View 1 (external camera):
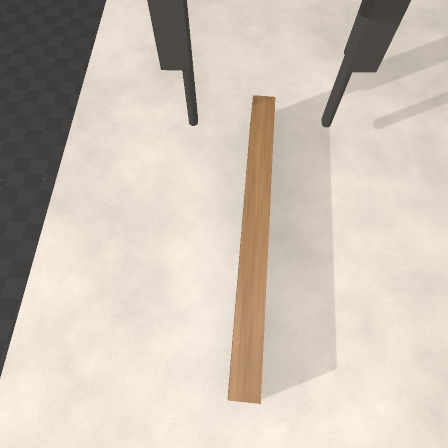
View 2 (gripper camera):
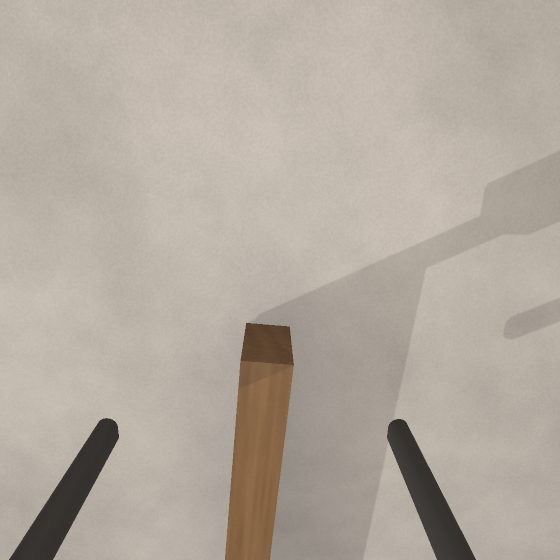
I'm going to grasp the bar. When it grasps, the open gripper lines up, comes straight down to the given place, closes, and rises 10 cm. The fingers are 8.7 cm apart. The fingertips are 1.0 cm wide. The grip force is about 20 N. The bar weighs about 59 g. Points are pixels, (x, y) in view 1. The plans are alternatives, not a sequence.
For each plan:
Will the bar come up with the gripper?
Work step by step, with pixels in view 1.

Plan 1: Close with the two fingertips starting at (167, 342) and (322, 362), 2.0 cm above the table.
Way in: clear.
The fingers overlap it by 0.9 cm from their tips.
Width at the pads: 1.6 cm
Once gripped, the pads press on it head-on.
Weight: about 59 g
Center of mass: (254, 229), 7.7 cm horizontally from the middle of where it's gripped
The pads can hold that.
Answer: Yes.

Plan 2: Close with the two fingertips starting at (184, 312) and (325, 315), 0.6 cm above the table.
Way in: clear.
The fingers overlap it by 2.3 cm from their tips.
Width at the pads: 1.6 cm
Once gripped, the pads press on it head-on.
Weight: about 59 g
Center of mass: (254, 229), 5.3 cm horizontally from the middle of where it's gripped
The pads can hold that.
Answer: Yes.

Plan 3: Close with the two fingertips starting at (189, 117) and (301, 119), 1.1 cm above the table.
Way in: clear.
The fingers overlap it by 1.8 cm from their tips.
Width at the pads: 1.5 cm
Once gripped, the pads press on it head-on.
Weight: about 59 g
Center of mass: (254, 229), 9.6 cm horizontally from the middle of where it's gripped
The pads can hold that.
Answer: Yes.
